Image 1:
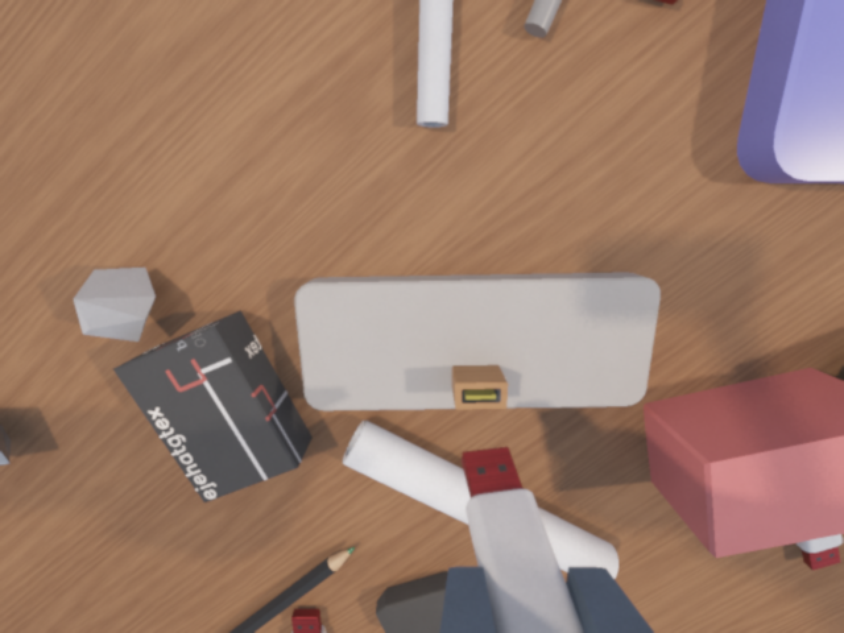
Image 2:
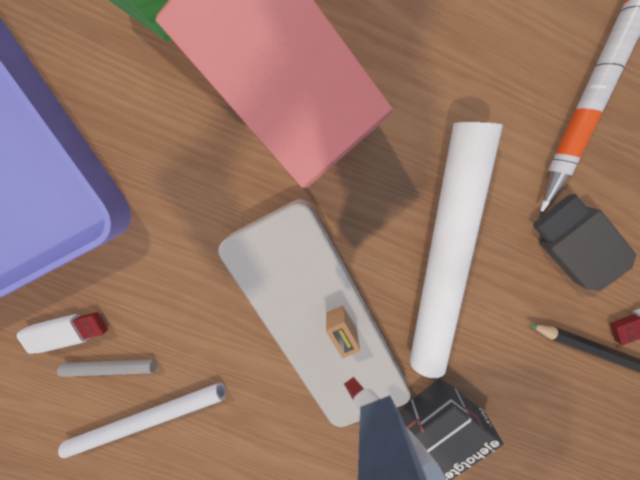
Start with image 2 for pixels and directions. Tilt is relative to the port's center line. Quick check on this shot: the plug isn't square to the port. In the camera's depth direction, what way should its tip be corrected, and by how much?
Toward the camera, 17.2°

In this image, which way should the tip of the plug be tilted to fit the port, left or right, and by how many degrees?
Right, 18.8 degrees

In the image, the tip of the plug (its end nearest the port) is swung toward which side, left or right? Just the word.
left

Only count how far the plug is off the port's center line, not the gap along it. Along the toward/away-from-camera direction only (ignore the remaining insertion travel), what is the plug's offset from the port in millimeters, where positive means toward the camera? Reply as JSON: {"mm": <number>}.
{"mm": -2.1}

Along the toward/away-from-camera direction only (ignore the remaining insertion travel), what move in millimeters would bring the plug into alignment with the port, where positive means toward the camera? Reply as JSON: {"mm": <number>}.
{"mm": 2.1}

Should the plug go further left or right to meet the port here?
left

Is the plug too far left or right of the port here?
right

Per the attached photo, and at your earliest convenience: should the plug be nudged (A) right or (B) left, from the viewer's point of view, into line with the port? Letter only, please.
B
